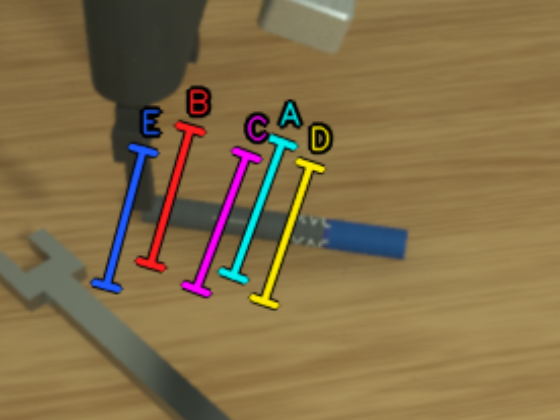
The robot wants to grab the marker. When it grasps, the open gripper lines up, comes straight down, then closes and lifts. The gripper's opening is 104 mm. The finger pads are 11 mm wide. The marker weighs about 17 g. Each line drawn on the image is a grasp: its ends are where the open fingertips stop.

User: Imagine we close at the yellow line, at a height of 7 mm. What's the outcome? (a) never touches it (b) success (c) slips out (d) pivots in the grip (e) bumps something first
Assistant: b
